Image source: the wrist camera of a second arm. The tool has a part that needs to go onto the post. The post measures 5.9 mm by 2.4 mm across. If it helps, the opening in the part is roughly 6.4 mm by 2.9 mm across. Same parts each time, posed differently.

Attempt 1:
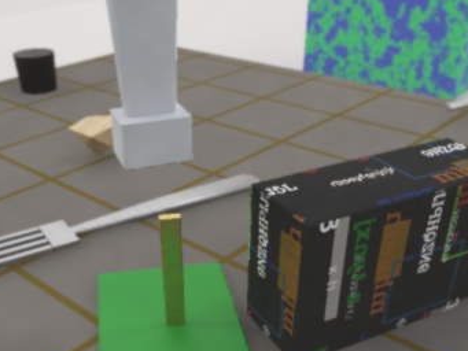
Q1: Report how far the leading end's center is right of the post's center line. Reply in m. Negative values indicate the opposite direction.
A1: -0.0035
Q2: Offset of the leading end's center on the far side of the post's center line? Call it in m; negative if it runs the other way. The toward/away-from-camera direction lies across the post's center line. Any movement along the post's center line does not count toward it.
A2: -0.0012
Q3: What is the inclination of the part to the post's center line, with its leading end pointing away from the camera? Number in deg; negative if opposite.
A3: -2
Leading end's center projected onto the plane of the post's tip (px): [157, 219]
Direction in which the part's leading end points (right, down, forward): [0.03, 0.85, 0.52]

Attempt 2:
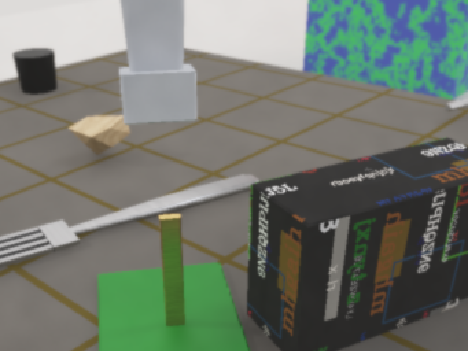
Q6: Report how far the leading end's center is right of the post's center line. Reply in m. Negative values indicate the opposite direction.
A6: -0.0013
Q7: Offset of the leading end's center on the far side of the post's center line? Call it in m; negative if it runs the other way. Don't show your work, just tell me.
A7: -0.0011
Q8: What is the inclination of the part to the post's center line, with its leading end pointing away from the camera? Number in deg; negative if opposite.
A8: -7
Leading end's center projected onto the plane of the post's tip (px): [165, 218]
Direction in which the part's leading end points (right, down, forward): [0.03, 0.90, 0.43]

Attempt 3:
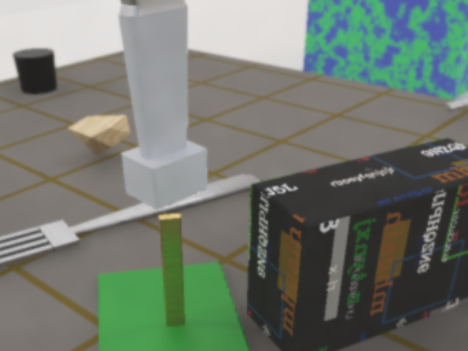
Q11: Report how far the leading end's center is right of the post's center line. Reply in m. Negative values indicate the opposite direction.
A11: -0.0004
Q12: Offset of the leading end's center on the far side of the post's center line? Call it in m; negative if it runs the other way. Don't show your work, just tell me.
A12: -0.0012
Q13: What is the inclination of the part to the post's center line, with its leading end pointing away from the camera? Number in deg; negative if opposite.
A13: 1
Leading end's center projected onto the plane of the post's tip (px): [168, 218]
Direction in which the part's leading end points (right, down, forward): [0.04, 0.83, 0.56]
